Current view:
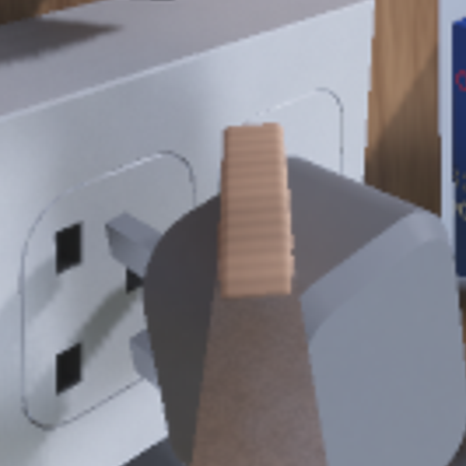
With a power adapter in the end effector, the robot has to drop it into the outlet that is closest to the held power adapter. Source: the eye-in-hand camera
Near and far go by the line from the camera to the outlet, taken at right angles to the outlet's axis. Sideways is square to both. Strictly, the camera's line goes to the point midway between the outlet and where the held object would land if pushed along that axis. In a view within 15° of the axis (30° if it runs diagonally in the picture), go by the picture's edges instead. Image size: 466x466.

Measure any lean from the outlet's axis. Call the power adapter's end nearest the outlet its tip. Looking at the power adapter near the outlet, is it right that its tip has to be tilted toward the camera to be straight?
Yes
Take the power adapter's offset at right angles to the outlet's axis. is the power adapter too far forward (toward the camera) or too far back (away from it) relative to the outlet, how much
too far back, 1.8 mm
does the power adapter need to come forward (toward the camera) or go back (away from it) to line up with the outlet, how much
forward, 1.8 mm
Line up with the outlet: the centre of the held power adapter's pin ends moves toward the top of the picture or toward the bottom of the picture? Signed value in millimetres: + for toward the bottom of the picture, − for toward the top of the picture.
+8.3
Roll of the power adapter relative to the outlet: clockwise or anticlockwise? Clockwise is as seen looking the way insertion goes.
anticlockwise
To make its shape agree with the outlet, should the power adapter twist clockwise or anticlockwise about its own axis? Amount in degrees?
10 degrees clockwise
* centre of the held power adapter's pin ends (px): (173, 262)
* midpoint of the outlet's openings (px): (113, 286)
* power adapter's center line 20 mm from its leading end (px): (252, 310)
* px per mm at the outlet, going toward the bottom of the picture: 6.3
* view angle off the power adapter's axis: 45 degrees
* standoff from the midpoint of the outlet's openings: 7.2 mm
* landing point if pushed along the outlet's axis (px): (145, 246)
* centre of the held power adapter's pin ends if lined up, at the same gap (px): (141, 304)
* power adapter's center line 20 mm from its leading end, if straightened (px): (259, 313)
